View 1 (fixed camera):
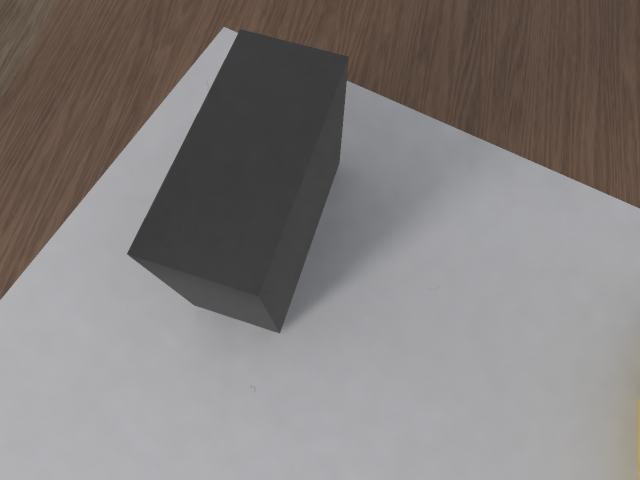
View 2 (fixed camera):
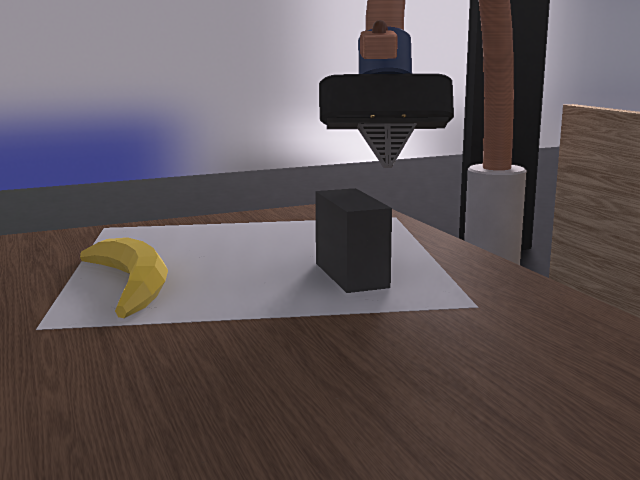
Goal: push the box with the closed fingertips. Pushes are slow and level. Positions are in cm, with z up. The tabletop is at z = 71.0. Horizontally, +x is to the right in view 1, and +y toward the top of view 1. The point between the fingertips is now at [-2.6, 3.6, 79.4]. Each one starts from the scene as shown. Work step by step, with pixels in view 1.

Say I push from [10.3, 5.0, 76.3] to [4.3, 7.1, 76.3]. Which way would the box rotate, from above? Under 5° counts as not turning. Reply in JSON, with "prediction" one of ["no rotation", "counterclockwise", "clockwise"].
Center of mass: [262, 196]
Path: [317, 333] to [147, 271]
Looking along the push, its line passes 4.7 cm left of the center of mass.
Pushing on the left turns it clockwise.
Answer: {"prediction": "clockwise"}

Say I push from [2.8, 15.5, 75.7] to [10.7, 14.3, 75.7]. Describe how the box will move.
Center of mass: [262, 196]
Path: [143, 88] to [328, 113]
Looking along the push, its line passes 3.8 cm left of the center of mass.
Pushing on the left turns it clockwise.
Answer: It slides, and turns clockwise by about 50° (seen from above).
